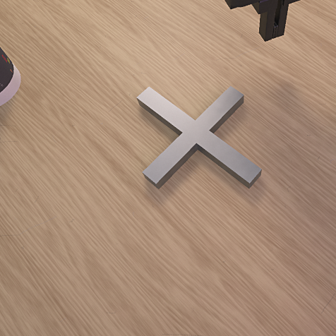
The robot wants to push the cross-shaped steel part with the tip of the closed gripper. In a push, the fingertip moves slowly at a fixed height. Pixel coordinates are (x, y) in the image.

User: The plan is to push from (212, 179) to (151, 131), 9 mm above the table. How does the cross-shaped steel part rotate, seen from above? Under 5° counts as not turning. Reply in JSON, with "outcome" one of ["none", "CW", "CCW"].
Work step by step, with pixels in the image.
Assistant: In the image, it goes mostly left.
The center of mass is at (196, 135).
The push's line passes below the center of mass.
Pushing left, below the center of mass, turns it clockwise.
Answer: {"outcome": "CW"}
